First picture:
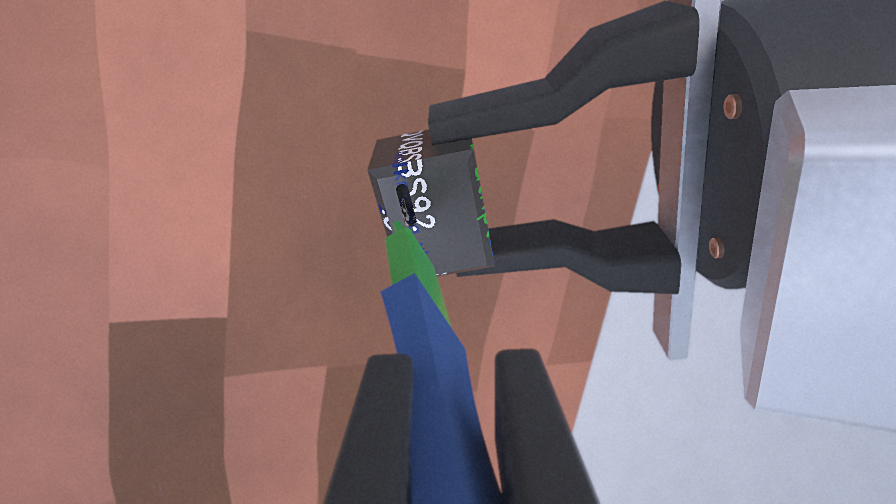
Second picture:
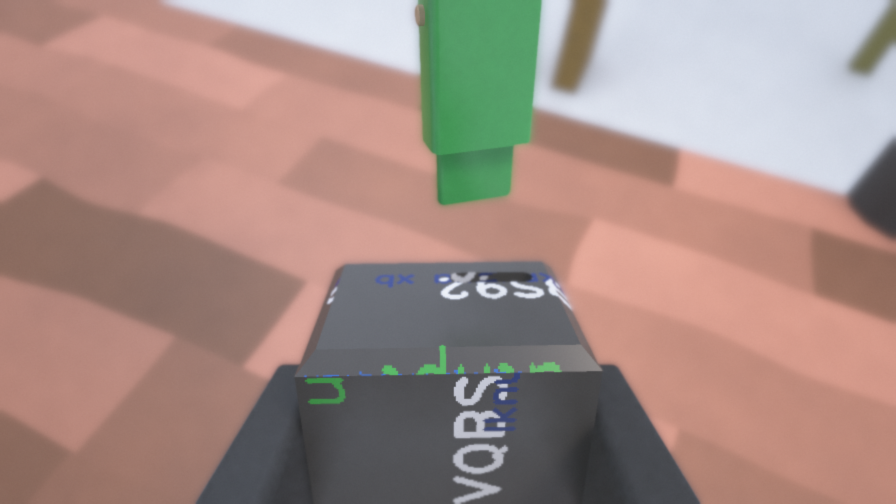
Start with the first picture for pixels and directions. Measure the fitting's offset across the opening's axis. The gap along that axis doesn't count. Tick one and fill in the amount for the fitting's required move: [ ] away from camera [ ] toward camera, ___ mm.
Toward camera, 2.3 mm
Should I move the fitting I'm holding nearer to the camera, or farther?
I should move it nearer.
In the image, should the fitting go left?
Yes
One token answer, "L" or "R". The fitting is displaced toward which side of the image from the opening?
R
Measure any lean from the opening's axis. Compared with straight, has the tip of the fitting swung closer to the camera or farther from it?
farther
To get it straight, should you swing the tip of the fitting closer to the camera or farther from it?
closer
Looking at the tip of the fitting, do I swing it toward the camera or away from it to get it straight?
Toward
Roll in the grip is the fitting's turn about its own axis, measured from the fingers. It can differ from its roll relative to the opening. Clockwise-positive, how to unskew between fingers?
+25°
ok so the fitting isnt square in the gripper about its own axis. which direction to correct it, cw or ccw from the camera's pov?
cw
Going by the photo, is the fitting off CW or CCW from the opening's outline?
It's off 16° CCW.
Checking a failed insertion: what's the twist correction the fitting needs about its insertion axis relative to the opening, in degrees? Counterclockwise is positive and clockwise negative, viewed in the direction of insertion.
-16°
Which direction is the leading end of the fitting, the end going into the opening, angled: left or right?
left
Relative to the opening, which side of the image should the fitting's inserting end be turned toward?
Right
